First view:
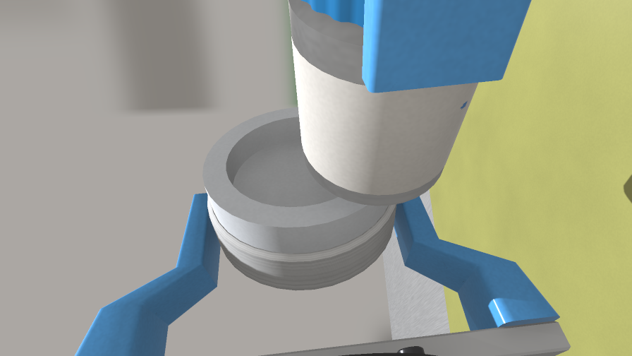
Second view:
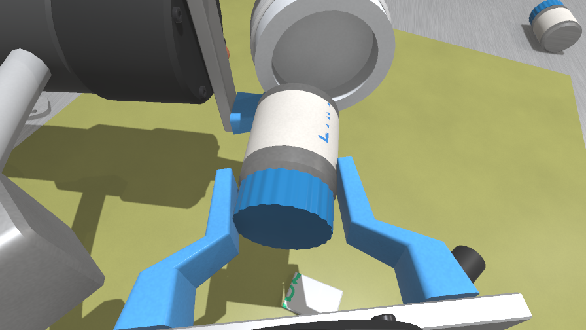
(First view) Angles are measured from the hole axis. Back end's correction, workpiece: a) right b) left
b
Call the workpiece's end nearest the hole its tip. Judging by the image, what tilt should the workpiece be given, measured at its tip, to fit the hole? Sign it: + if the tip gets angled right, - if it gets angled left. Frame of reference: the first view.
2°
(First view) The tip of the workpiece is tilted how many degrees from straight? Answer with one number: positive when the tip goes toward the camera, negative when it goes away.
-11°
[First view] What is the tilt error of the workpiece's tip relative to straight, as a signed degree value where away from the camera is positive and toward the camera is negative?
+11°
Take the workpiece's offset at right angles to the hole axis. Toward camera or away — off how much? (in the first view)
9 mm toward the camera.
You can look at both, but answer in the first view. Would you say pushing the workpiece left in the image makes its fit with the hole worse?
No
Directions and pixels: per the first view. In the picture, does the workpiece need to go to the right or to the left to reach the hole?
It needs to go to the left.
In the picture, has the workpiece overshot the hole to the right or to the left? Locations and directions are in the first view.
It has overshot to the right.
